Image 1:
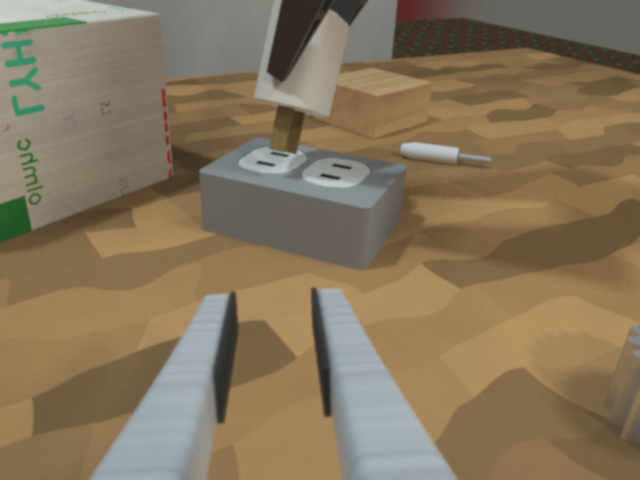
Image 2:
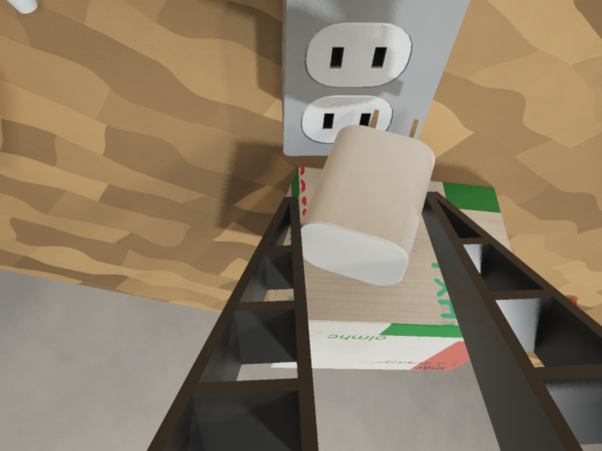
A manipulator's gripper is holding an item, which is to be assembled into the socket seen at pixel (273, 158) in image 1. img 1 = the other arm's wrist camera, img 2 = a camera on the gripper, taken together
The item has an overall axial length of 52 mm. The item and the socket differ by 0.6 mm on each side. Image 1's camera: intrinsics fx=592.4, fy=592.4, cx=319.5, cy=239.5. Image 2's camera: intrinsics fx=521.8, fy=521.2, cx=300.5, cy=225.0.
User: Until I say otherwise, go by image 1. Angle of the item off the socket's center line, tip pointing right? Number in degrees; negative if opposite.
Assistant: -12

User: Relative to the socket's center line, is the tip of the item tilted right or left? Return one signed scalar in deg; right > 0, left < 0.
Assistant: -12
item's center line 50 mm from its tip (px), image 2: [352, 248]
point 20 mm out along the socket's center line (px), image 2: [351, 168]

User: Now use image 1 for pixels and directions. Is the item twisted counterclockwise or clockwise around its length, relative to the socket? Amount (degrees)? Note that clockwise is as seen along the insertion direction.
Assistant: counterclockwise, 2°

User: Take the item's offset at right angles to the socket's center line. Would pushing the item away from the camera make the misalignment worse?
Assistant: No

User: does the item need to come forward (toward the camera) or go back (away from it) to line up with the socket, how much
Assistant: back, 17.2 mm

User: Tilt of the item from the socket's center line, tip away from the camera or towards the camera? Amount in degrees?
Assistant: towards, 19°

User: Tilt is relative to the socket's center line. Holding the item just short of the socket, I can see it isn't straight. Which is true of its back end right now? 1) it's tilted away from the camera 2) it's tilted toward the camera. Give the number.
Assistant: 1

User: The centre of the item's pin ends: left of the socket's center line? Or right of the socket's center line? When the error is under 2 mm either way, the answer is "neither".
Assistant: right
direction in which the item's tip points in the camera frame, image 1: [-0.22, 0.96, 0.15]
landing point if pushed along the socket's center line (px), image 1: [282, 174]
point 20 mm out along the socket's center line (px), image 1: [273, 112]
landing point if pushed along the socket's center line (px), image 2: [391, 98]
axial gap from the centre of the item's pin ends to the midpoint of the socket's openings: 0.95 cm
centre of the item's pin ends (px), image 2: [395, 120]
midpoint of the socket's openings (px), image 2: [346, 121]
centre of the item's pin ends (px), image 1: [282, 151]
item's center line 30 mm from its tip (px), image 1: [299, 74]

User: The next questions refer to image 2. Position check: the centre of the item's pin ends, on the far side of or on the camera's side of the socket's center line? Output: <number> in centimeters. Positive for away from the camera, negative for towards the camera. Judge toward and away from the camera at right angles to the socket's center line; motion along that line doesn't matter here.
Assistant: -0.76

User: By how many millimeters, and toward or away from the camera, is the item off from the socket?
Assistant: 7.6 mm toward the camera.

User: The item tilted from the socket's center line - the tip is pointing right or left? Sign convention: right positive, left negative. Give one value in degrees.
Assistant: 20

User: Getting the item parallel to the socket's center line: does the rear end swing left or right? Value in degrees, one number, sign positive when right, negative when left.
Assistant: 20
